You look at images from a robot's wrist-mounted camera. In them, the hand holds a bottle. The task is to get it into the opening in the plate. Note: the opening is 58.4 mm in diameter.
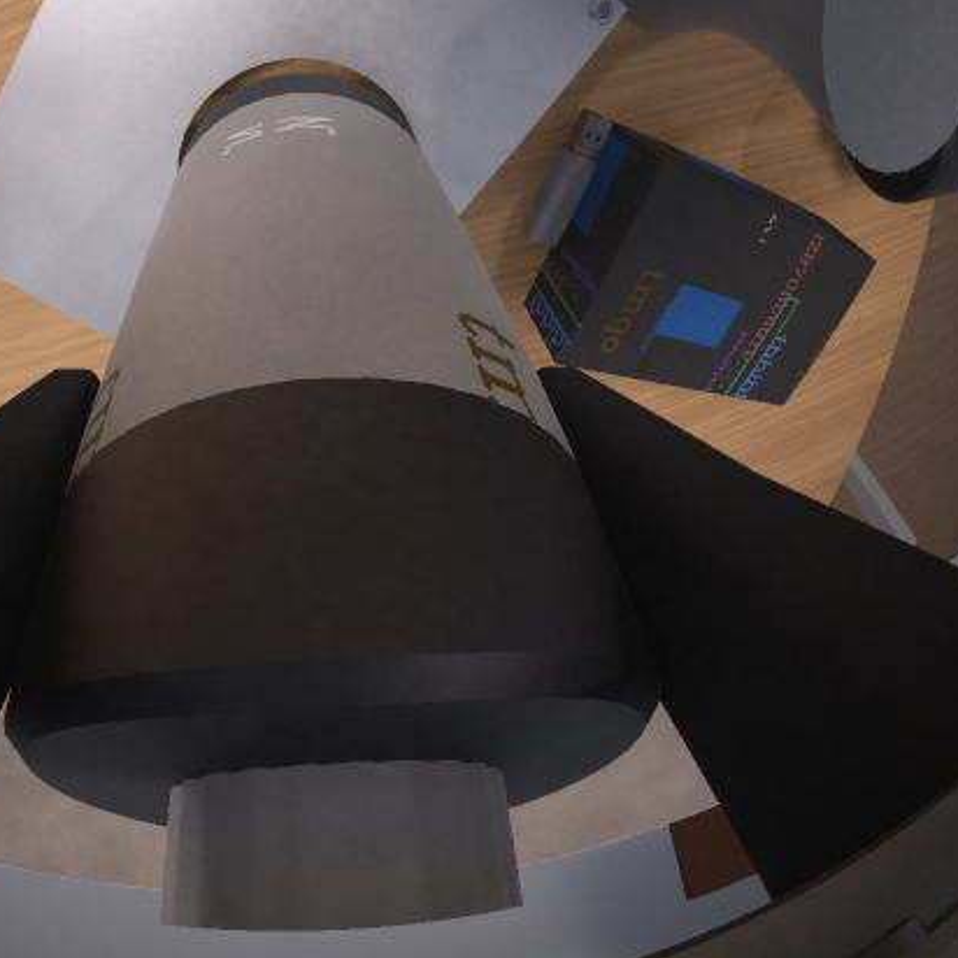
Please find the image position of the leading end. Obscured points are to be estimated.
(303, 190)
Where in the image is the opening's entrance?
(299, 178)
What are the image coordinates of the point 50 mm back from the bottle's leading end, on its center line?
(311, 318)
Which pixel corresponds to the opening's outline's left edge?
(178, 187)
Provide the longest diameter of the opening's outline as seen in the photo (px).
242 px
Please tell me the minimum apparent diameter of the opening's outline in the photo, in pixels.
222 px
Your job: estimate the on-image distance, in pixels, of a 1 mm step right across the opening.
4.2
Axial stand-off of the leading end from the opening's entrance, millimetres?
8 mm
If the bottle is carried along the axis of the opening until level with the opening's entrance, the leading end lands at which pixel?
(302, 176)
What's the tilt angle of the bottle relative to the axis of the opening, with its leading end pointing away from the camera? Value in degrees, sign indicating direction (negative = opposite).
0
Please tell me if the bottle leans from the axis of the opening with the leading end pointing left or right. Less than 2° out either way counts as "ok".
ok
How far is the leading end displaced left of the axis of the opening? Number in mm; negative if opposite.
-1
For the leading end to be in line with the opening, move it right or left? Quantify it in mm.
left, 1 mm
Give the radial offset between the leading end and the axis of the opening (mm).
1 mm
